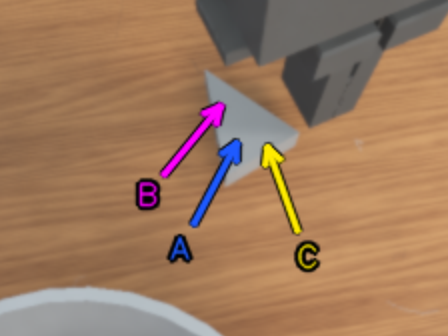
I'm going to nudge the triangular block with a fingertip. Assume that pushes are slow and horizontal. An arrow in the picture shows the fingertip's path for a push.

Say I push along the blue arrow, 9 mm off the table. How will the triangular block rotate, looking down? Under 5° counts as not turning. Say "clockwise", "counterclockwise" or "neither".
counterclockwise
